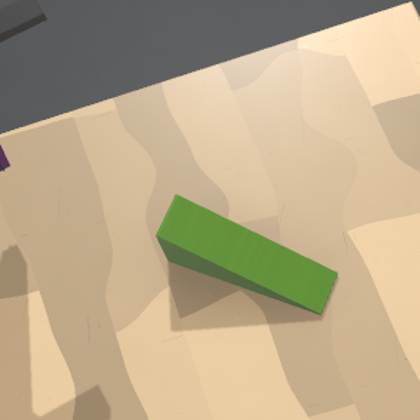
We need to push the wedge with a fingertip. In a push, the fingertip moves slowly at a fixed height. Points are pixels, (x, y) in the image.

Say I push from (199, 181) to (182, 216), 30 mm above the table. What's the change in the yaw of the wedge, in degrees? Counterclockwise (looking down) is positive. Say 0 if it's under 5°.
16
